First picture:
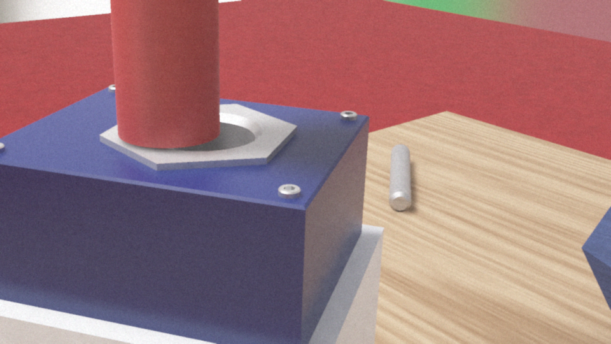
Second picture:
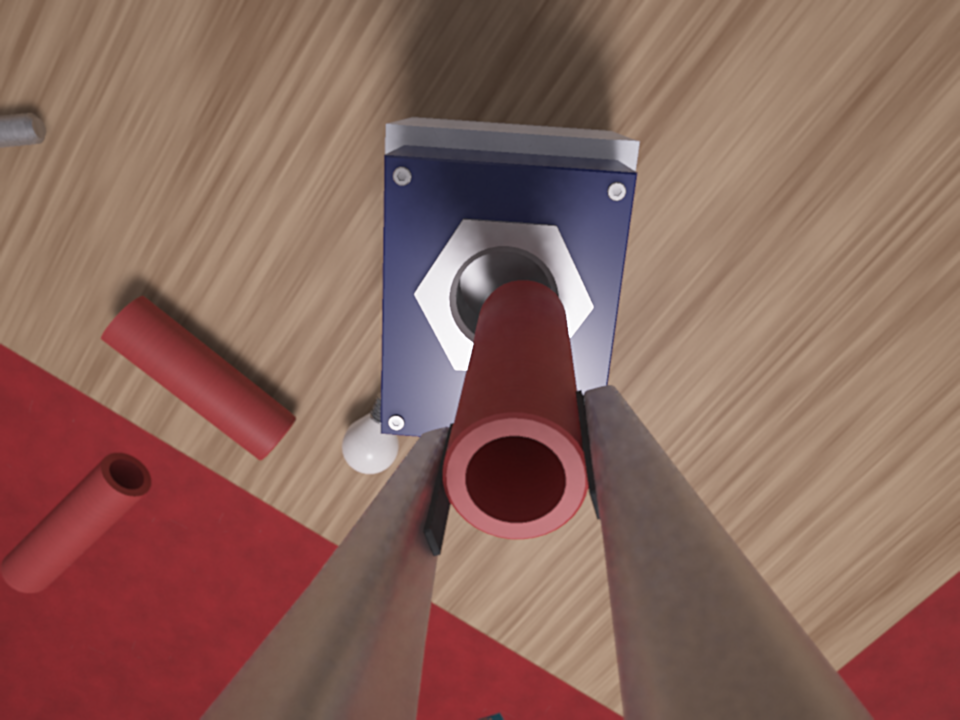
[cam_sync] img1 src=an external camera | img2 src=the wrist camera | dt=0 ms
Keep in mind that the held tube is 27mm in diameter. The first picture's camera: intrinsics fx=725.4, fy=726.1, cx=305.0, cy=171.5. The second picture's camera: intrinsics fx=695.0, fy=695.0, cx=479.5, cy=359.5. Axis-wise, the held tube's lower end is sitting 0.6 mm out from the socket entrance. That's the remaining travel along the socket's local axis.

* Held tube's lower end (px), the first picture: (169, 132)
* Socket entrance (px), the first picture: (201, 130)
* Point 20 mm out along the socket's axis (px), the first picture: (200, 58)
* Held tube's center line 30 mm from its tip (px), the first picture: (165, 19)
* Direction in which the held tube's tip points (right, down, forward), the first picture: [-0.03, 0.94, 0.34]
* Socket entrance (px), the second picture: (503, 300)
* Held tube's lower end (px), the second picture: (523, 323)
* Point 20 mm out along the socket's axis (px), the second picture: (502, 320)
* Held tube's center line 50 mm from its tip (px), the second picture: (519, 390)
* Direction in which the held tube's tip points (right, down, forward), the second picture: [0.07, -0.37, 0.93]
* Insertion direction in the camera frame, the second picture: [0.04, -0.36, 0.93]
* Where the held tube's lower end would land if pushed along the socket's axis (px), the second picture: (523, 322)
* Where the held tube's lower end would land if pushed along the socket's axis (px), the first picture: (169, 134)

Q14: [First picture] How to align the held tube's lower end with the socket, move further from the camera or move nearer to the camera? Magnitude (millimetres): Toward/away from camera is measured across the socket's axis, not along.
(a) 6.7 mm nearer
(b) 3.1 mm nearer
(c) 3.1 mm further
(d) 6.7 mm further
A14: c

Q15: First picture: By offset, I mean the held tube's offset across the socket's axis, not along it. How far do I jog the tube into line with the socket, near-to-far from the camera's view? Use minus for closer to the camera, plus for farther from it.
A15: +3.1 mm

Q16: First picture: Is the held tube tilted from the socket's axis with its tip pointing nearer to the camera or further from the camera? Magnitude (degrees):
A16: Nearer, 2 degrees

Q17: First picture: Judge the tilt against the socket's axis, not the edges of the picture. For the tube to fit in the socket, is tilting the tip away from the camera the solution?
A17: Yes

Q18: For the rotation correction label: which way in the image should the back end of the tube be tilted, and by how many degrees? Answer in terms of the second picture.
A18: Right, 2°

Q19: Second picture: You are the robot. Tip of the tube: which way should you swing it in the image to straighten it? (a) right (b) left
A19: b
